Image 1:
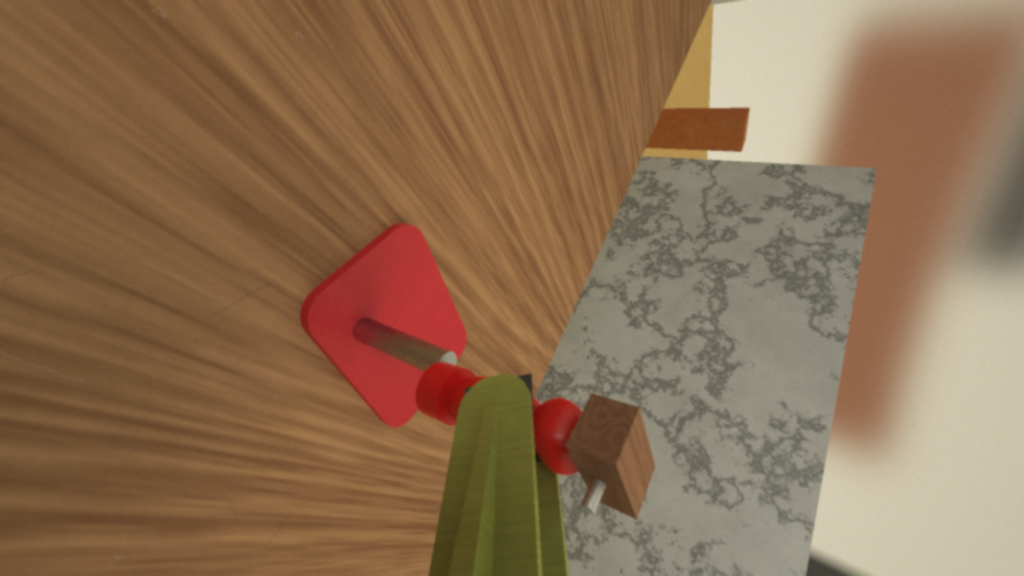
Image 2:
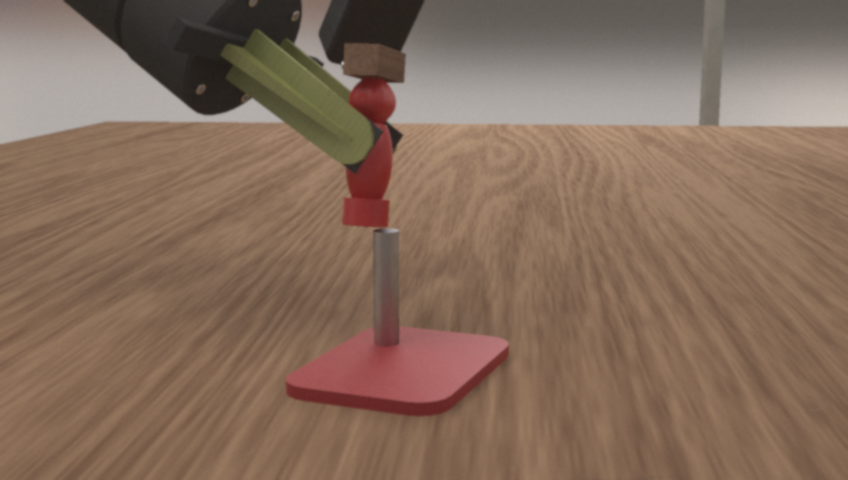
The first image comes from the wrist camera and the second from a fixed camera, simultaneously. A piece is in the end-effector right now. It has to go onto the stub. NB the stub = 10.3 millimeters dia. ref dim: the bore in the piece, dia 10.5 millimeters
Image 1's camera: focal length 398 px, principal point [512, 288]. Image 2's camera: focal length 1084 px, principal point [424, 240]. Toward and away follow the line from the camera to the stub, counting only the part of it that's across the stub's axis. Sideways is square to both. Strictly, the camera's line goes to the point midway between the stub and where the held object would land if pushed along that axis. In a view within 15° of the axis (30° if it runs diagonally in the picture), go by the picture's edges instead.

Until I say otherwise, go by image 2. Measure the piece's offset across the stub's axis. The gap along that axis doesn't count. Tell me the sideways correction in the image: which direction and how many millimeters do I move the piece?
Right, 8.2 mm
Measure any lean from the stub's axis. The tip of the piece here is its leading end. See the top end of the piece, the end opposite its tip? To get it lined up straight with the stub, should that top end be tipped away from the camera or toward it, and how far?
Toward the camera, 8 degrees.
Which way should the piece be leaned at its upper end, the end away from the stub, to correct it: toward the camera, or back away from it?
Toward the camera
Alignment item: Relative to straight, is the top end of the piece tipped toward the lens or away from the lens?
The top end is tipped 8° away from the lens.
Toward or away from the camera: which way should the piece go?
Toward the camera
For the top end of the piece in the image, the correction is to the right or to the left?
left
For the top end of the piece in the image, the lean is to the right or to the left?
right
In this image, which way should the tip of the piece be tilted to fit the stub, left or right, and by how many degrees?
Right, 4 degrees
